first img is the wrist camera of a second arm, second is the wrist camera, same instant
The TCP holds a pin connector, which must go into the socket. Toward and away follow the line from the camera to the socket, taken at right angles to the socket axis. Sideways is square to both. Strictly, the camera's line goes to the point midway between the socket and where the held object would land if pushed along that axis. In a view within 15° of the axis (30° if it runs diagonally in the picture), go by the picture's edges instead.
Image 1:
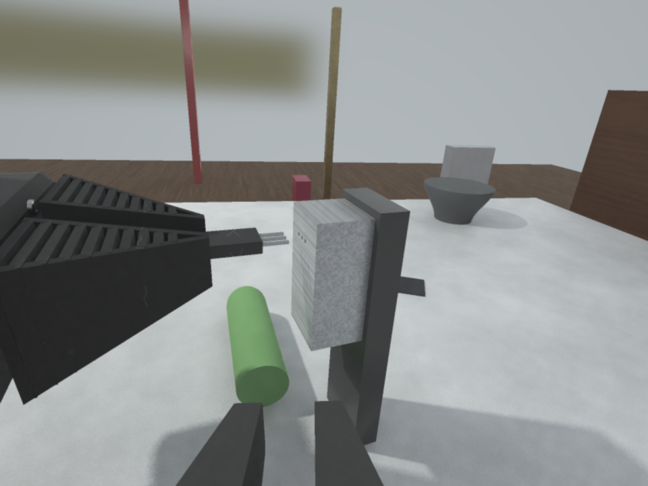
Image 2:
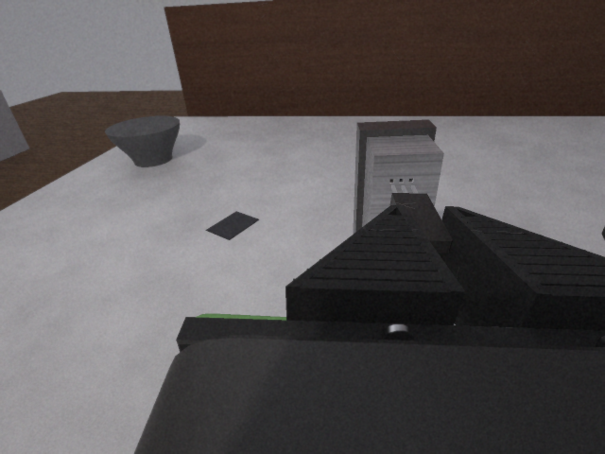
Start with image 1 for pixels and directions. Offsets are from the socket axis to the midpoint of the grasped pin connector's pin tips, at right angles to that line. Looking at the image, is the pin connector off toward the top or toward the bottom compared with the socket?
It's off toward the top of the image.
